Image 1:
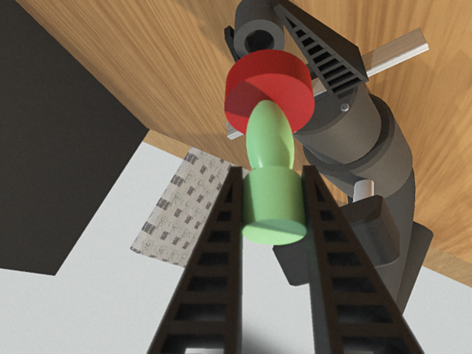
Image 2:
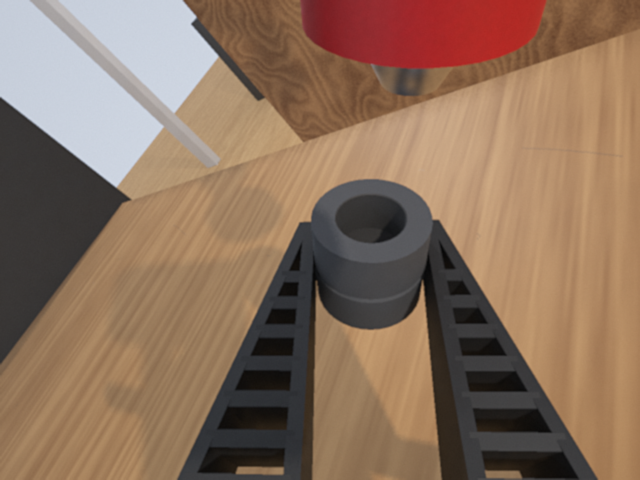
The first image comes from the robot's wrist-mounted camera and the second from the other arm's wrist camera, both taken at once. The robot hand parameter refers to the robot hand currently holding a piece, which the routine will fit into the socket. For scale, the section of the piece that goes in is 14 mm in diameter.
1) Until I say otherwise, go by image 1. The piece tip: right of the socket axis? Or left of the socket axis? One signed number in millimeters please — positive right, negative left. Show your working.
Tip at (267, 69), socket at (259, 43)
Gap along the axis ≈ 27.0 mm
Pushed straight in, it lands at (265, 31)
Its miss has a component of 6.7 px right
Scale that way ≈ 2.13 px/mm
Offset = 6.7 / 2.13 = 3.1 mm
Answer: 3.1
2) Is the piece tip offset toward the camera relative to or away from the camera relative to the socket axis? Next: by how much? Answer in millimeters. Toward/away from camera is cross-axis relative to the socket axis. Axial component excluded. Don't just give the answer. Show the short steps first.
Image 1: tip at (267, 69), socket at (259, 43)
Image 2: tip at (410, 81), socket at (371, 216)
Let g be the gap along the axis, d the offset away from image 1's camera, and s the offset to the right in image 1
s ≈ 3.1 mm
In image 1 it looks 10.1 mm out along the axis: 0.57 g + 0.82 d - 0.01 s = 10.1
In image 2 it looks 22.4 mm out along the axis: 0.72 g - 0.61 d - 0.31 s = 22.4
Solving: g = 27.0 mm, d = -6.4 mm
Answer: toward, 6.4 mm
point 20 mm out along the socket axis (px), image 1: (259, 71)
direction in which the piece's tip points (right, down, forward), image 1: [0.02, -0.83, 0.55]
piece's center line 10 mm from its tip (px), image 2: (416, 17)
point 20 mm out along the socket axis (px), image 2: (374, 131)
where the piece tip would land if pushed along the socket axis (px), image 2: (398, 204)
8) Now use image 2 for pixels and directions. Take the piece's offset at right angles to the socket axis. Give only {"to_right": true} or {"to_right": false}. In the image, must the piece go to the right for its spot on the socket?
{"to_right": false}
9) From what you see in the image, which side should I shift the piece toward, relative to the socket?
The left
